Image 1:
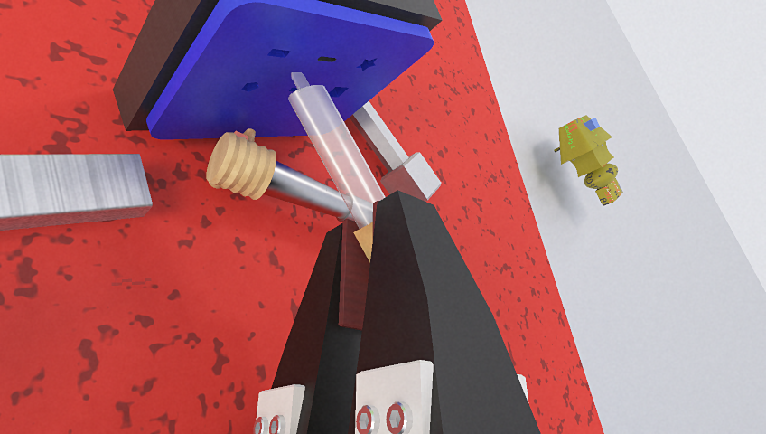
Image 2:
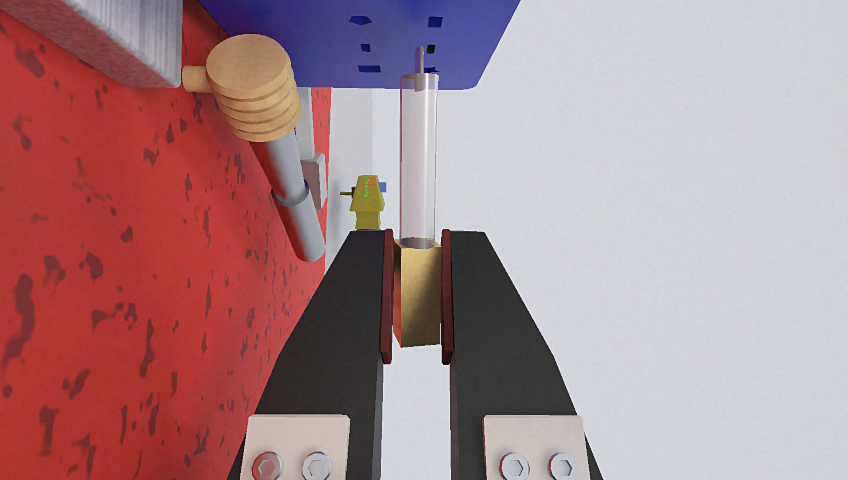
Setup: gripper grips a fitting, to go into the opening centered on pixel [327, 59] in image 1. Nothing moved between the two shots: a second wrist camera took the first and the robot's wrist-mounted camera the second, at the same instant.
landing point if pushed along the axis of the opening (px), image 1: (292, 62)
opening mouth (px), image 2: (430, 49)
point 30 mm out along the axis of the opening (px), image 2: (429, 178)
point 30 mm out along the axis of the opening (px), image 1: (366, 161)
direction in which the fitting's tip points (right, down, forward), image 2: [0.01, -0.98, -0.21]
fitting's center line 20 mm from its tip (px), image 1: (333, 141)
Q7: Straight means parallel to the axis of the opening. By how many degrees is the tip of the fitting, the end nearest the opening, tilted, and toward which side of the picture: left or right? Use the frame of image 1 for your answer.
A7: 8° to the left
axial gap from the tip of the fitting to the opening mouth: 3 mm
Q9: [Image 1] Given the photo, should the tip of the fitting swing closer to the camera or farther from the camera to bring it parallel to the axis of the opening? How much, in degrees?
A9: 8° farther
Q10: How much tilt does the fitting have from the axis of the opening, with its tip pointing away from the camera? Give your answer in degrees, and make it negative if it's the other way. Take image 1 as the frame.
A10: -8
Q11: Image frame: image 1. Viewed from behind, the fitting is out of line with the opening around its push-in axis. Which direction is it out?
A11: Clockwise
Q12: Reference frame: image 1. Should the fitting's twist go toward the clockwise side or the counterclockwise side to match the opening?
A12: counterclockwise
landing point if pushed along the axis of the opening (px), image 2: (419, 33)
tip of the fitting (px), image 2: (419, 47)
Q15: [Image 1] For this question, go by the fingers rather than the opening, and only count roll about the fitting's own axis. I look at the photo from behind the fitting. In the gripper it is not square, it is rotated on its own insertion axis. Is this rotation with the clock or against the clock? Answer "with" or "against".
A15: with
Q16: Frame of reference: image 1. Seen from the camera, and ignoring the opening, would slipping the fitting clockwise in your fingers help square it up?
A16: No
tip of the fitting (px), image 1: (296, 73)
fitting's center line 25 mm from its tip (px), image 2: (417, 165)
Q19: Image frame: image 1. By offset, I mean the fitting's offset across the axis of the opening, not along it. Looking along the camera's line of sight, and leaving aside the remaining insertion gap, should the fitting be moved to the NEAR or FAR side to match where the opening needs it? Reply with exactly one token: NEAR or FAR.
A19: FAR
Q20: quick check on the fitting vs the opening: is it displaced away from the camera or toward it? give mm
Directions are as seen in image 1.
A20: toward the camera, 5 mm
